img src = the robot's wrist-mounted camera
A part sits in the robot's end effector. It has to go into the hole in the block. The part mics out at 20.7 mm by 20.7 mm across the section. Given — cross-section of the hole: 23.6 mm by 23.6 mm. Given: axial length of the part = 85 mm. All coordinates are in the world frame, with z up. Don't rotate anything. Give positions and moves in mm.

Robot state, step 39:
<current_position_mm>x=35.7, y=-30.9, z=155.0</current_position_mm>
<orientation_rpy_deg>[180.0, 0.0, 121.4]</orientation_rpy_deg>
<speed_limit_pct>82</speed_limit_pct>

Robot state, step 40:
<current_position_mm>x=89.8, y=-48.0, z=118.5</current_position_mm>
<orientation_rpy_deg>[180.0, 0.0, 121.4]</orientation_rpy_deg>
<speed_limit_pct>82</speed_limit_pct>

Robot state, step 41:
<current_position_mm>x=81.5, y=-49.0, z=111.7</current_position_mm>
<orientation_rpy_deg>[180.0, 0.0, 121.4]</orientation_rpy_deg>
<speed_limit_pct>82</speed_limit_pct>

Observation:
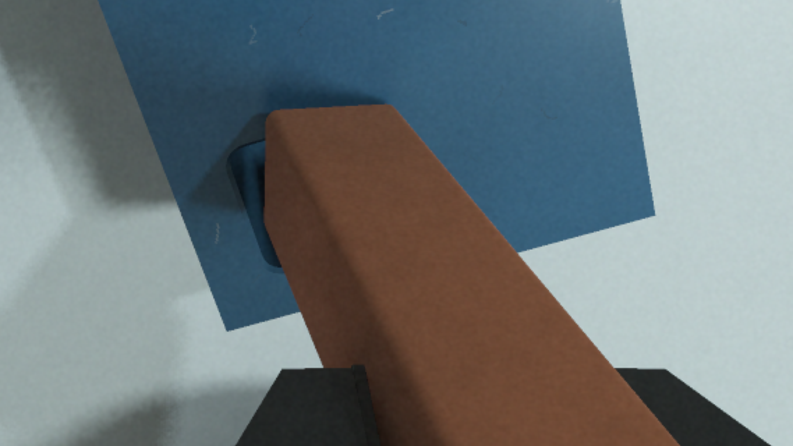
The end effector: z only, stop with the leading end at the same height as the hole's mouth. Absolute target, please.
x=81.5, y=-49.0, z=107.7
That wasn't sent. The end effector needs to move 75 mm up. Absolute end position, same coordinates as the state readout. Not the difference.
x=81.5, y=-49.0, z=186.7
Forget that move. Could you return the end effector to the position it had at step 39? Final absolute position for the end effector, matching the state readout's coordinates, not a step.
x=35.7, y=-30.9, z=155.0
